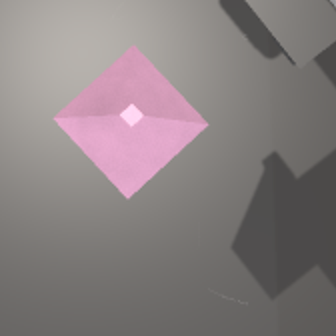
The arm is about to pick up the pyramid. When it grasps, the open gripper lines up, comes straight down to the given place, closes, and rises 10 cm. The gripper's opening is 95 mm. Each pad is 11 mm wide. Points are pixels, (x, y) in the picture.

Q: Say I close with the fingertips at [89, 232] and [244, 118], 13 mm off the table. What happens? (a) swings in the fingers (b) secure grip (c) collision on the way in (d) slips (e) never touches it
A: e
